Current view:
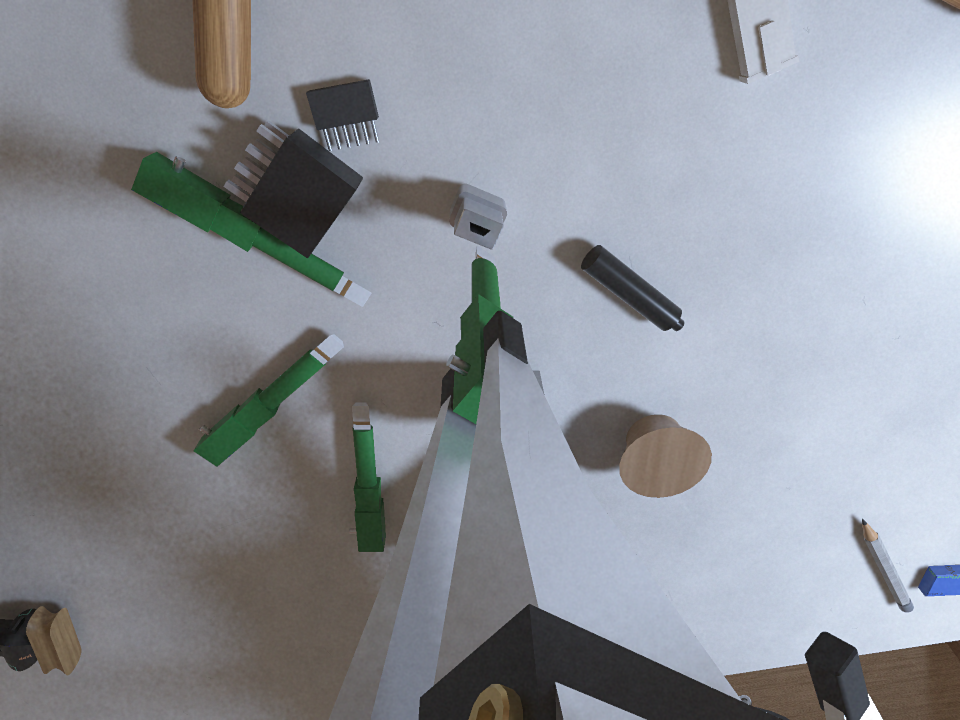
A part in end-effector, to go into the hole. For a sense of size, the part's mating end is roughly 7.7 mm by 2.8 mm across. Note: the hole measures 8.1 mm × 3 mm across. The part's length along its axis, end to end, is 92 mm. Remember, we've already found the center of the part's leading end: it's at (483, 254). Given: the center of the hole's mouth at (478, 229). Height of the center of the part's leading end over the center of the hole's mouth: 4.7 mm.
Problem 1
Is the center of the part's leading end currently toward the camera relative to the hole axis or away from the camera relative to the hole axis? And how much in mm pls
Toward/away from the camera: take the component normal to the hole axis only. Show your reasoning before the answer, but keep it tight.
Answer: Tip at (483, 254), hole at (478, 229)
Gap along the axis ≈ 4.7 mm
Pushed straight in, it lands at (483, 249)
Its miss has a component of 19.7 px away from the camera
Scale that way ≈ 2.71 px/mm
Offset = 19.7 / 2.71 = 7.3 mm
So: 7.3 mm away
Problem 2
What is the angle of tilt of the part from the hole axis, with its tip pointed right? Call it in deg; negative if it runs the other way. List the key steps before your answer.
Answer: Tip at (483, 254)
30 mm back along its center line: (485, 290)
If it were straight, that would be at (485, 290)
The difference has a component of 0.3 px left
At about 3.26 px/mm, that's 0.3 / 3.26 = 0.1 mm
Its tail end leans asin(0.1 / 30) = 0° that way
So: 0
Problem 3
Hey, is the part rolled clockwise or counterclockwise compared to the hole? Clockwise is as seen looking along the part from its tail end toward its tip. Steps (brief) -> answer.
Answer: Across its tip, its midline runs from (475, 248) to (492, 259)
Matched to the hole, that would run from (473, 250) to (493, 258)
So it's rolled about 13° clockwise
So: clockwise
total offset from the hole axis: 7.4 mm
